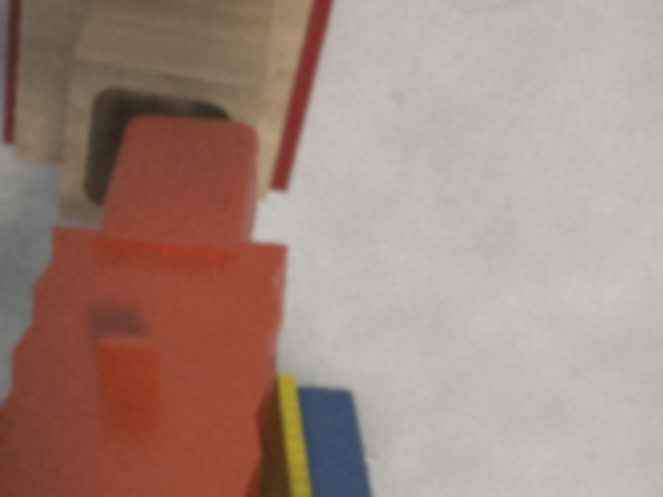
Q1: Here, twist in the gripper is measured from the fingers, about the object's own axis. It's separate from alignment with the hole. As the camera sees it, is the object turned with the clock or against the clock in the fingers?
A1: against
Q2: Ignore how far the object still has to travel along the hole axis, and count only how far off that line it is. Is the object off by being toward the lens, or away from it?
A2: Toward the lens, 4.0 mm.
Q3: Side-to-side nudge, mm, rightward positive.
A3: -5.3 mm
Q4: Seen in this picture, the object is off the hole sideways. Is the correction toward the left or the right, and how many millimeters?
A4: Toward the left, 5.3 mm
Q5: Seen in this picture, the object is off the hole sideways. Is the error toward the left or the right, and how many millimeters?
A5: Toward the right, 5.3 mm
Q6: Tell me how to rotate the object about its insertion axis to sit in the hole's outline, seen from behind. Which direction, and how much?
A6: Clockwise, 8 degrees
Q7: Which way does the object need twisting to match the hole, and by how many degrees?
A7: Clockwise, 8°
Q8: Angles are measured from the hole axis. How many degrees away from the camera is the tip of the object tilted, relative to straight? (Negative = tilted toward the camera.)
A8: -9°
